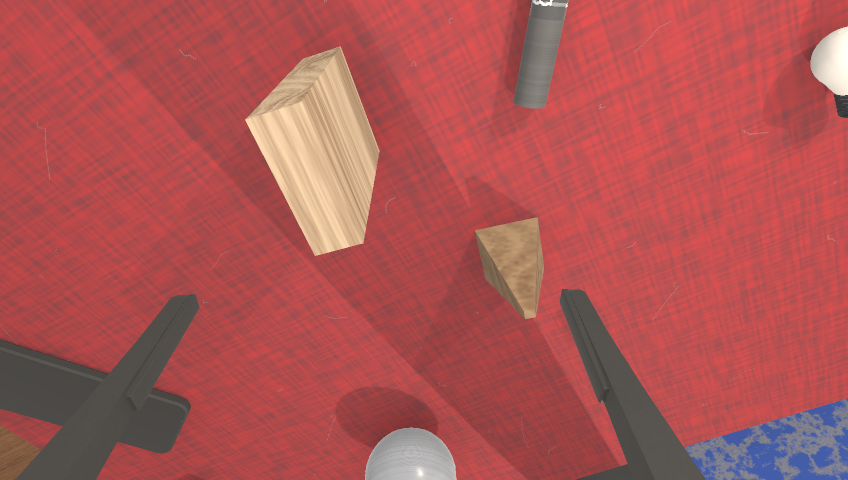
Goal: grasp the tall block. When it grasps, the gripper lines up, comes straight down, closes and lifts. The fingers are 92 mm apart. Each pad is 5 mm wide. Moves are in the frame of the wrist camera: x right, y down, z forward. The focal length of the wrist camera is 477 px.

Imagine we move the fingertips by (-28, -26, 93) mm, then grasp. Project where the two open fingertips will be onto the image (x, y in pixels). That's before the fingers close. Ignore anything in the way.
(232, 216) and (438, 214)

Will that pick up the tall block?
No.
